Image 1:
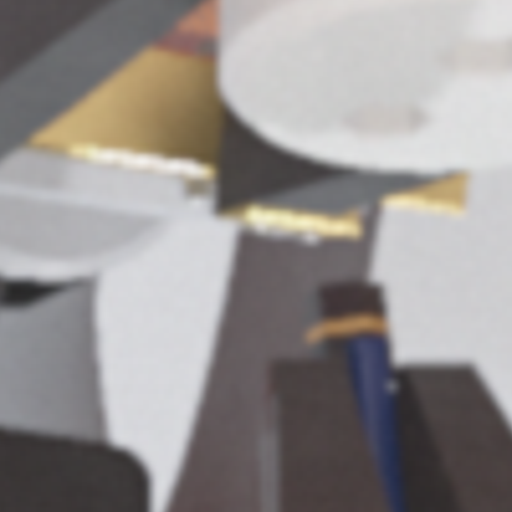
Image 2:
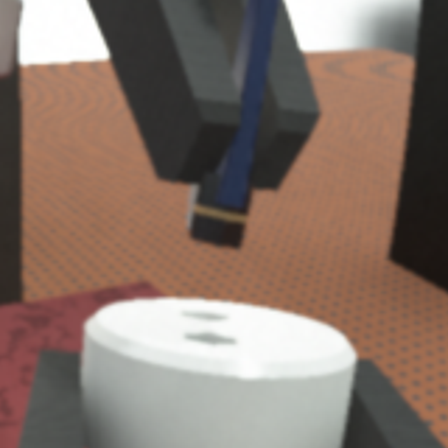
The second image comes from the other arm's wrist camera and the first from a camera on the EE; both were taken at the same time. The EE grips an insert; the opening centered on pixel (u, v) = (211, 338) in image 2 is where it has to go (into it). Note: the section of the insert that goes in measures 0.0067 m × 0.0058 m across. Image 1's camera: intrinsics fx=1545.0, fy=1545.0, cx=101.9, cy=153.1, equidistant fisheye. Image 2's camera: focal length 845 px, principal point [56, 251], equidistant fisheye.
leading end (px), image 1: [343, 288]
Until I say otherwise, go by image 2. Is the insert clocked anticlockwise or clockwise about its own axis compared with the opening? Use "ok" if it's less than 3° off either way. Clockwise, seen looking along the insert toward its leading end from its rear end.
anticlockwise
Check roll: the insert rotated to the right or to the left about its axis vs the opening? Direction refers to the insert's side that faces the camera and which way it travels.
right
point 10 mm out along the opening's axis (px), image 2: [220, 259]
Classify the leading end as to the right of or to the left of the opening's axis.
left
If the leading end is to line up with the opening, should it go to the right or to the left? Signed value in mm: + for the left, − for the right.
-1.0
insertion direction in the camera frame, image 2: [-0.08, 0.99, 0.14]
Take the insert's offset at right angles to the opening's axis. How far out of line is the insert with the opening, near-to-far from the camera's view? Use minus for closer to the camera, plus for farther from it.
-5.1 mm
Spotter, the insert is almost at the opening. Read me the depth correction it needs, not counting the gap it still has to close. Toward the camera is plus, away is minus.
-5.1 mm
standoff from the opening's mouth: 12.5 mm
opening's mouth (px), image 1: [386, 122]
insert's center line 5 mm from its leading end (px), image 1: [351, 350]
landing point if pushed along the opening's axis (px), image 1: [340, 140]
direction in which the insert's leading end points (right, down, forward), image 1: [-0.08, -0.94, 0.32]
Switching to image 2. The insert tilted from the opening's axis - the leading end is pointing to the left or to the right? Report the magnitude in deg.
6.6° left
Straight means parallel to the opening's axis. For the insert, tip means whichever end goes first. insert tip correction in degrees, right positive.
6.6
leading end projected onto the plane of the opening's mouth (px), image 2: [202, 347]
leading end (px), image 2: [213, 243]
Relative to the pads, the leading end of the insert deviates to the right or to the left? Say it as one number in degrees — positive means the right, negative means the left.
-6.4
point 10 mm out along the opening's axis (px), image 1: [391, 243]
